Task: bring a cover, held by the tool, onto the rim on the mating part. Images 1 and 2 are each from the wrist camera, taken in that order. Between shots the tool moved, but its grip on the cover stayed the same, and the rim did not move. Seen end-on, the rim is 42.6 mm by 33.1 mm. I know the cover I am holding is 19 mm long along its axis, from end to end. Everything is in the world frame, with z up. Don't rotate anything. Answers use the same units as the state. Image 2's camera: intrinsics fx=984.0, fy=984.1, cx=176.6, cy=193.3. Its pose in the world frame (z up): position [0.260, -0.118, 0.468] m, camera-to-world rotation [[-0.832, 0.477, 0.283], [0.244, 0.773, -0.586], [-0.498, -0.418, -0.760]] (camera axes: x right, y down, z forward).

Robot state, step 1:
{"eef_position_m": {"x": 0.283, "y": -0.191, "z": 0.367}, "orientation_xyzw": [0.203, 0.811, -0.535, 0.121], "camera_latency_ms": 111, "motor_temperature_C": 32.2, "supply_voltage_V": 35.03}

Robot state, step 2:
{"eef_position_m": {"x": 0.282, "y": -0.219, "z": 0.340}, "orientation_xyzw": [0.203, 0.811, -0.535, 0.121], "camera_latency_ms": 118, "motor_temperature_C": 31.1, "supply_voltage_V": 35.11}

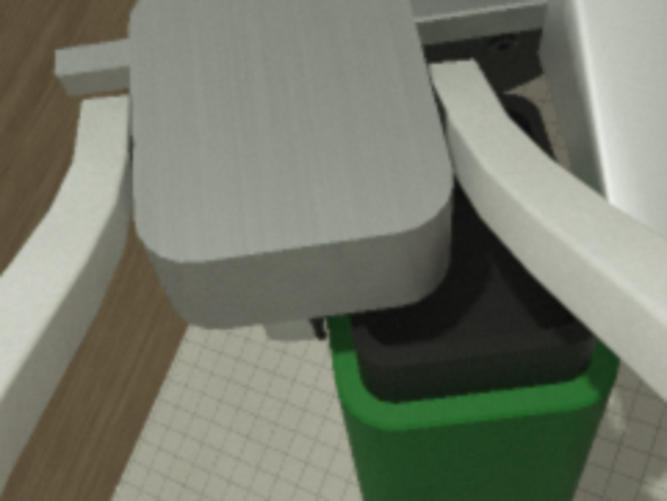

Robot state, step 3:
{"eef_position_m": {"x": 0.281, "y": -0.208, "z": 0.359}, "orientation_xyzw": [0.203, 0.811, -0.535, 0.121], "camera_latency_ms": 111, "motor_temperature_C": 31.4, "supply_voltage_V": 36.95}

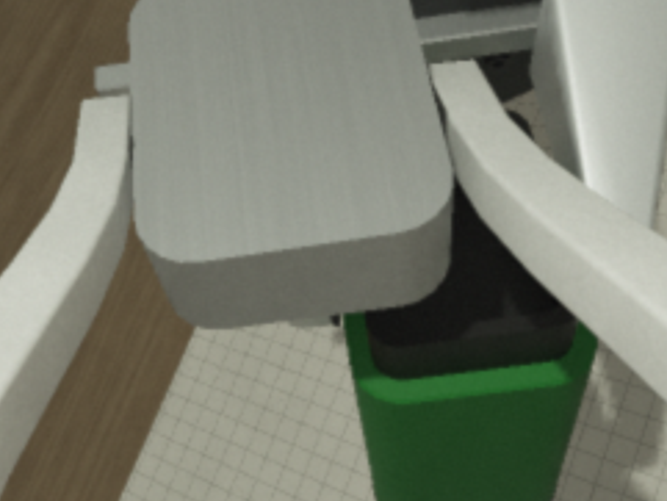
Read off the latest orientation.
[0.203, 0.811, -0.535, 0.121]
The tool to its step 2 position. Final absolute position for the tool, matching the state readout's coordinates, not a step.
{"x": 0.282, "y": -0.219, "z": 0.340}
